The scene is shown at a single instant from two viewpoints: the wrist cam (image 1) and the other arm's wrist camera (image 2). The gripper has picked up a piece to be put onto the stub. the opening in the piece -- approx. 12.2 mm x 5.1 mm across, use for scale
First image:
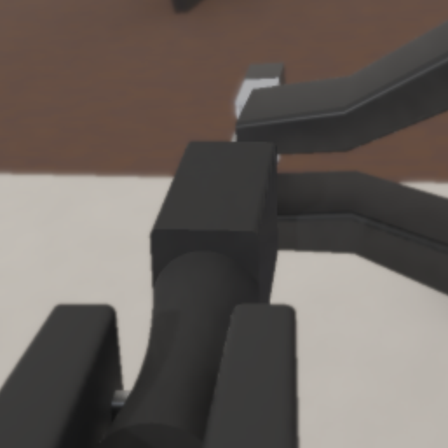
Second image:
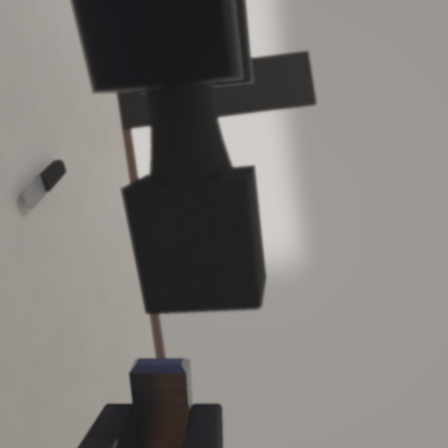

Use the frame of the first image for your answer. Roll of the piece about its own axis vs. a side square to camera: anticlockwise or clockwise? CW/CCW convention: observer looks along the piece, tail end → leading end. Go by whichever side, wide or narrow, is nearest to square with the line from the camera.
anticlockwise
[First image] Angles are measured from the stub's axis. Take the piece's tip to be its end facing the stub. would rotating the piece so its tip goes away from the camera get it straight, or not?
yes
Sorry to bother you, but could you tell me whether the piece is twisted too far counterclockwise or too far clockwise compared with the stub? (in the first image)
Clockwise
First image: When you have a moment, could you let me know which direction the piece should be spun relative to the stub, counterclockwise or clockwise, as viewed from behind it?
Counterclockwise
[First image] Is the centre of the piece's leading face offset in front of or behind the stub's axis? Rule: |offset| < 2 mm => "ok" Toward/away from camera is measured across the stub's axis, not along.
in front
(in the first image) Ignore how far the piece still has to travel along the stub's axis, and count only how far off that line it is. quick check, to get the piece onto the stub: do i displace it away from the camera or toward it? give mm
away from the camera, 12 mm
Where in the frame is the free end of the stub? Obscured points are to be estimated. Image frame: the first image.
(230, 216)
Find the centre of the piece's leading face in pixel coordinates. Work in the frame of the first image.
(233, 201)
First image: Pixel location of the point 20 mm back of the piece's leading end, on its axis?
(209, 289)
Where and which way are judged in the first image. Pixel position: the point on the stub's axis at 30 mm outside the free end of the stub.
(196, 322)
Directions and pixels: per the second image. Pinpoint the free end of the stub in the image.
(159, 361)
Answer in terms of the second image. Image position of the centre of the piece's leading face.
(209, 294)
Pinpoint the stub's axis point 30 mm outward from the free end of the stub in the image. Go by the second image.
(147, 222)
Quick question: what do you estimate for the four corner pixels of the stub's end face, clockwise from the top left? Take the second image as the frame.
(138, 357), (183, 357), (181, 364), (135, 364)
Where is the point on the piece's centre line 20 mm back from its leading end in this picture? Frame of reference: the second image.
(194, 188)
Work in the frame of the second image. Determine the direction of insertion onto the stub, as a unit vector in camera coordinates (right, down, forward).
[0.00, 0.95, 0.30]
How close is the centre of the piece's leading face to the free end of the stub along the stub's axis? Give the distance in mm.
17 mm
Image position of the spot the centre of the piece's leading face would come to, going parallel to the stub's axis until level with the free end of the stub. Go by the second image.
(212, 374)
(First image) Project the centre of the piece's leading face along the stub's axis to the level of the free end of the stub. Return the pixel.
(249, 152)
